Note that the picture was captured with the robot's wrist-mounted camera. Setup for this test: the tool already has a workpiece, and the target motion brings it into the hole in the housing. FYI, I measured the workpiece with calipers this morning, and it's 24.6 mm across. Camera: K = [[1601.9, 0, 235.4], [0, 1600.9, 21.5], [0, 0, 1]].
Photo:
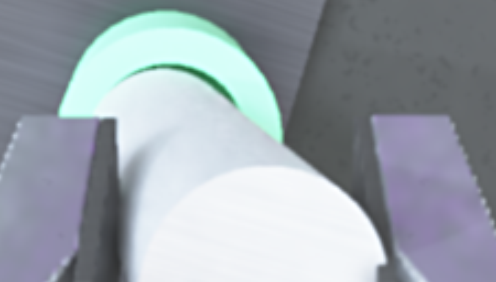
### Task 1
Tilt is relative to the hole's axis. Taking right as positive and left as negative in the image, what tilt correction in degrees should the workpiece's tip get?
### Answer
5°

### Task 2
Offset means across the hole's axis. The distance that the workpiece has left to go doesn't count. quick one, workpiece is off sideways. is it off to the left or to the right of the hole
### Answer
to the left

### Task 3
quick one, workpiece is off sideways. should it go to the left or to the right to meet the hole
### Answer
to the right
